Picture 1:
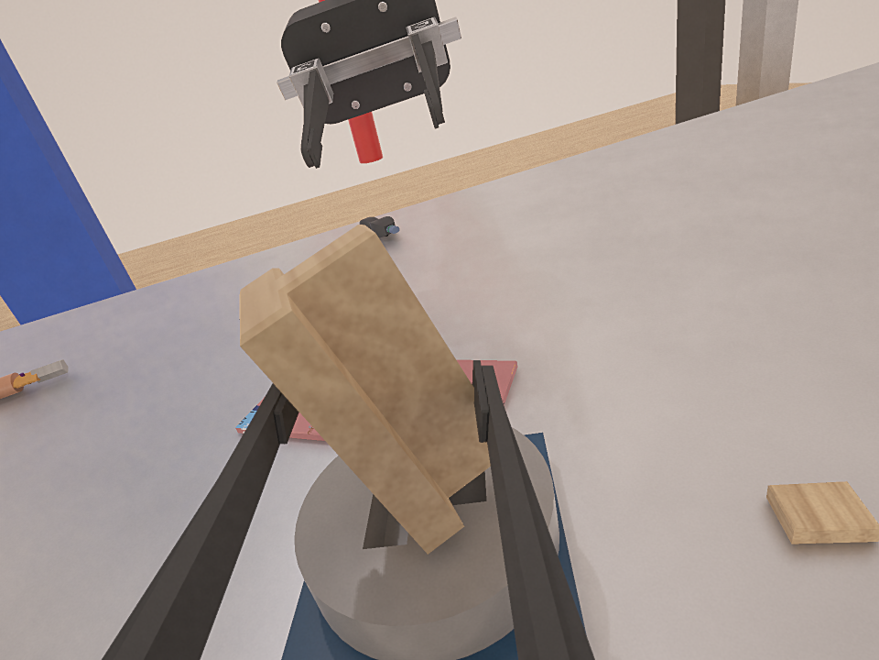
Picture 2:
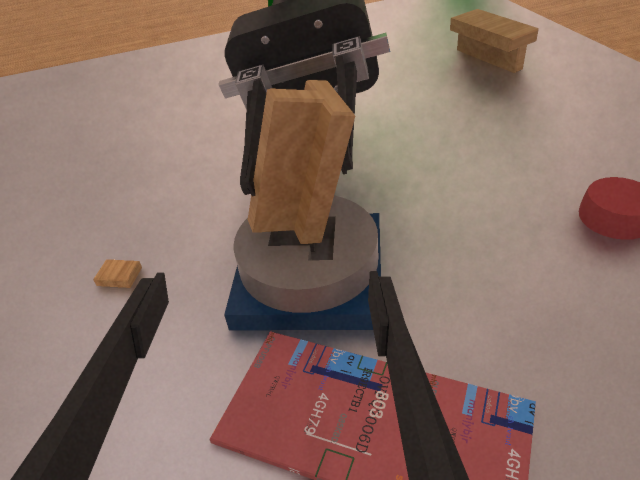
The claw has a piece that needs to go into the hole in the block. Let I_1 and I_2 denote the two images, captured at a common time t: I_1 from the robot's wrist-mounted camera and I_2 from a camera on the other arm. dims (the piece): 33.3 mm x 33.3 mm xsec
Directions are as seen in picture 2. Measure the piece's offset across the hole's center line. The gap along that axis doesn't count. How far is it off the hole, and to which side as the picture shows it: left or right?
9.8 mm to the left
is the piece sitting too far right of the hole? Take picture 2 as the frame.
no
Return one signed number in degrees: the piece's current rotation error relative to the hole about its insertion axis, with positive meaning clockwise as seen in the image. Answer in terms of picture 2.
-24
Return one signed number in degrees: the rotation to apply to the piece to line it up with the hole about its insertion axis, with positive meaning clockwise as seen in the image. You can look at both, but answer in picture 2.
24
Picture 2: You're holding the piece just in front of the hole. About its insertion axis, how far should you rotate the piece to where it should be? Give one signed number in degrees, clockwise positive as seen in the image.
+24°
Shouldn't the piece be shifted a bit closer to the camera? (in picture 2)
Yes
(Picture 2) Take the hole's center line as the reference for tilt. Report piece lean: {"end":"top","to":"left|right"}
{"end":"top","to":"right"}
